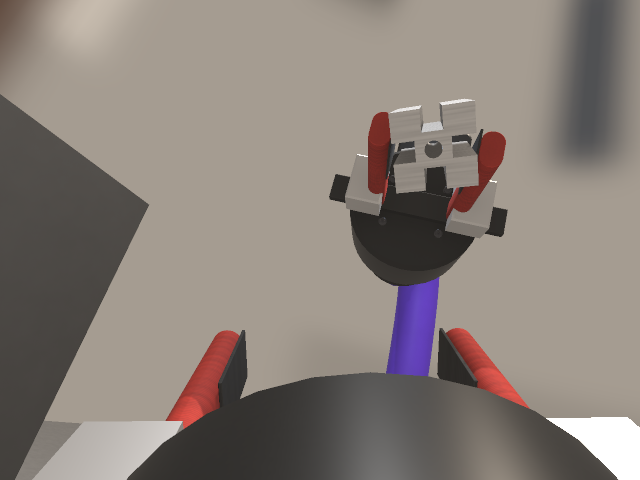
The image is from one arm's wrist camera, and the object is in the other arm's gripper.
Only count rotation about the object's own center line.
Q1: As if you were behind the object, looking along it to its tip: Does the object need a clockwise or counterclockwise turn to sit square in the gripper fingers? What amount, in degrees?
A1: 18 degrees counterclockwise
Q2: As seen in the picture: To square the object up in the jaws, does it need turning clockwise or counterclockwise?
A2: Clockwise
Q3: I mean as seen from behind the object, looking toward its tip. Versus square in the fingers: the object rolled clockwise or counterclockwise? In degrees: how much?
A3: 18 degrees clockwise
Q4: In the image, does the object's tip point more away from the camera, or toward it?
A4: Toward
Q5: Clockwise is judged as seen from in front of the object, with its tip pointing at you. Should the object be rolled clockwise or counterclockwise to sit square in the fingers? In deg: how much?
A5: 18 degrees clockwise
